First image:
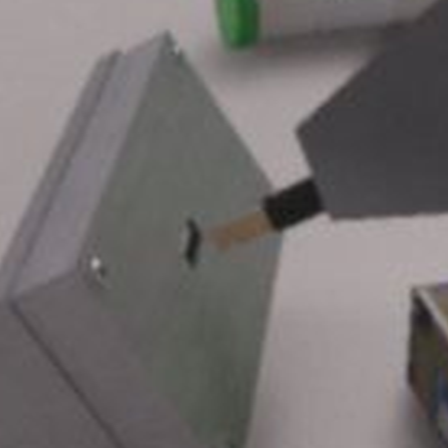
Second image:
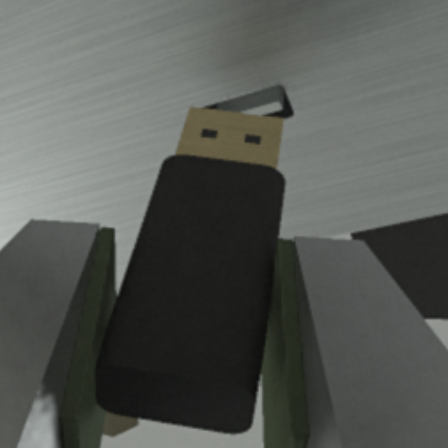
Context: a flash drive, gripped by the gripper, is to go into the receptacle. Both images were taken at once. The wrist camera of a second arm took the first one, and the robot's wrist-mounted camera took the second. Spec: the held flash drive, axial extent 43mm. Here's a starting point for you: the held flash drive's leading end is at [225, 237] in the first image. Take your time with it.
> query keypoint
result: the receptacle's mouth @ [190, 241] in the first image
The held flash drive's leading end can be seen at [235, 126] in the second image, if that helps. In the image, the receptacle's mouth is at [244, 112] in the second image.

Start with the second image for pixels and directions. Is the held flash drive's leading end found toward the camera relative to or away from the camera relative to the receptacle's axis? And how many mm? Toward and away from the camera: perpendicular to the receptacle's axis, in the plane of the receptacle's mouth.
toward, 2.1 mm

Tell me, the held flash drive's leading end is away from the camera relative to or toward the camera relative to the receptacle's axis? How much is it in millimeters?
toward, 2.1 mm

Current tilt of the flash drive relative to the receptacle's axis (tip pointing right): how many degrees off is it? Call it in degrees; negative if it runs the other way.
0

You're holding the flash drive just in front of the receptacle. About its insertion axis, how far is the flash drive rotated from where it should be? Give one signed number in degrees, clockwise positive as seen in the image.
+26°

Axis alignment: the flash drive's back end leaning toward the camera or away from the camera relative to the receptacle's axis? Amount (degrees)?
toward, 1°
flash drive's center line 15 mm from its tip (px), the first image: [290, 206]
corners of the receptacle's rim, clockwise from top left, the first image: [188, 215], [202, 235], [193, 269], [178, 248]
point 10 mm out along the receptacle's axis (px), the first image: [233, 221]
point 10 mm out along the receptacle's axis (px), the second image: [235, 155]
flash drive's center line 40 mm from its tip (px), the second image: [179, 371]
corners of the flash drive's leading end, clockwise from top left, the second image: [189, 105], [284, 117], [280, 146], [188, 134]
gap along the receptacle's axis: 6.7 mm
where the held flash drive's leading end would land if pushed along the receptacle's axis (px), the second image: [241, 98]
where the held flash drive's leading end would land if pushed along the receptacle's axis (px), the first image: [196, 251]

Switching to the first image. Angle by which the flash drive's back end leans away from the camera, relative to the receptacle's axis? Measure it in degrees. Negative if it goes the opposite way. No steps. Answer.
0
